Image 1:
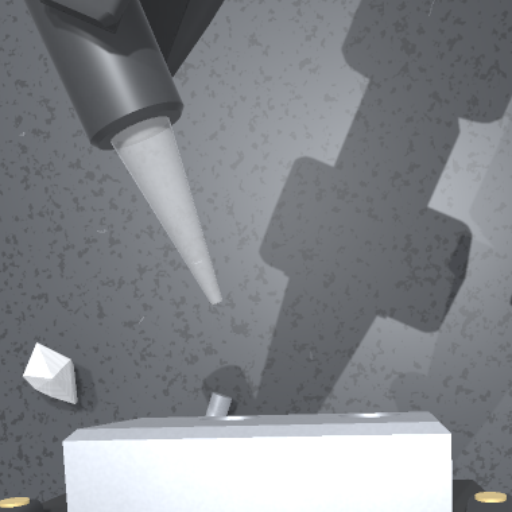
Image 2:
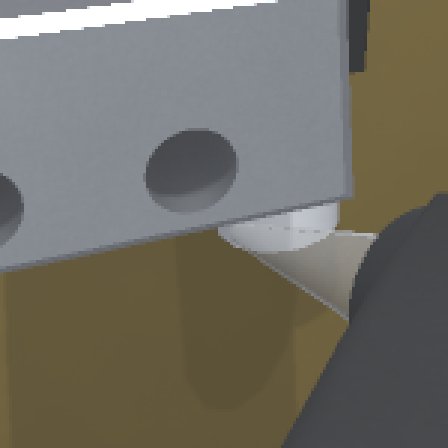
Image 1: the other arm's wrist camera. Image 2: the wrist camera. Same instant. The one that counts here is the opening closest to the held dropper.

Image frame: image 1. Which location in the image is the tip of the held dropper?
(217, 302)
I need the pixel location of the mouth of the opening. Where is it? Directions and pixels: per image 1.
(230, 418)
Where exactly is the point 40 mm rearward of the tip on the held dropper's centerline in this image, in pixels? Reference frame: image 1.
(119, 85)
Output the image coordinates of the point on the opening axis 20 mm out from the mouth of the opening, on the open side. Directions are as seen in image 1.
(226, 313)
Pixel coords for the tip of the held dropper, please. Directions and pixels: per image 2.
(237, 233)
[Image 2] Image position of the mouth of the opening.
(192, 171)
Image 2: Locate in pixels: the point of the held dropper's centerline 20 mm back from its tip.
(340, 268)
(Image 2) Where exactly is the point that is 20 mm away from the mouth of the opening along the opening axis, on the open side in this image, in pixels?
(225, 243)
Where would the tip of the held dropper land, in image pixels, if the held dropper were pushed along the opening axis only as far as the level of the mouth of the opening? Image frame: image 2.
(200, 156)
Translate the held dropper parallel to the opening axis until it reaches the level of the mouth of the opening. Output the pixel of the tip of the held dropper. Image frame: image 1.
(222, 418)
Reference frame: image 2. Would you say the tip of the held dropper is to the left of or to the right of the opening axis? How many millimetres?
right, 1.7 mm
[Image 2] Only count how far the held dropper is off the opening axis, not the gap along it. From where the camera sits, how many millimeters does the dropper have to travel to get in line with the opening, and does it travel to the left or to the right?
1.7 mm, to the left
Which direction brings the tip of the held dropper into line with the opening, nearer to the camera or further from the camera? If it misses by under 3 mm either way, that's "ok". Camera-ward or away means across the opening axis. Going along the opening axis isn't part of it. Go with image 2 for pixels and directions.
ok
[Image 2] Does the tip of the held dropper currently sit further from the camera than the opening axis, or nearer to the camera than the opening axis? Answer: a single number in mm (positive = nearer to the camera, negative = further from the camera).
1.5
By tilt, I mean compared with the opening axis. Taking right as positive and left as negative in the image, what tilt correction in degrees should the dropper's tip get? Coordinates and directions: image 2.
23°
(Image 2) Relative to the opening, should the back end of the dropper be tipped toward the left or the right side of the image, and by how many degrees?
Toward the left side, 23 degrees
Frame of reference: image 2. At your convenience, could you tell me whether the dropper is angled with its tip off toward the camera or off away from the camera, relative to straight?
Away
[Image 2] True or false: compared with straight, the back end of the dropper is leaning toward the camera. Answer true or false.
true
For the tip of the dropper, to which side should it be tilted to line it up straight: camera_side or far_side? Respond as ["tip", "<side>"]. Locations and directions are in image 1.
["tip", "camera_side"]
